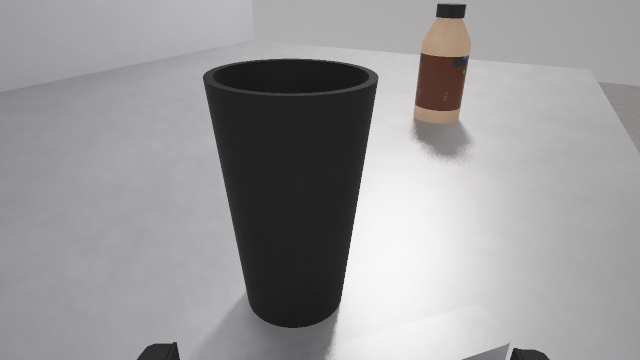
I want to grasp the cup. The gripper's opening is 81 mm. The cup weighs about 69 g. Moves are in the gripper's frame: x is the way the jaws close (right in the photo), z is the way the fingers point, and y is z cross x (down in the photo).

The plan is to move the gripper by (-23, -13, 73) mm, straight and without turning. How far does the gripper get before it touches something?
All the way
